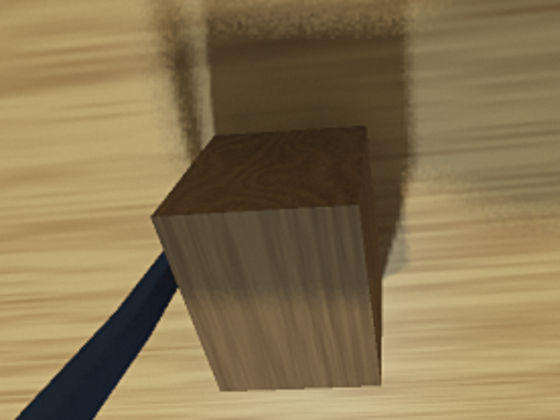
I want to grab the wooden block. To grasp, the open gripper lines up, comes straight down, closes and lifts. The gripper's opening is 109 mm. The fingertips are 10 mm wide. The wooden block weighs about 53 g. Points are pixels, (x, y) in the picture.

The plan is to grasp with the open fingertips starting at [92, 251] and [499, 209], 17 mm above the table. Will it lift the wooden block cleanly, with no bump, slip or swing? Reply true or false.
true
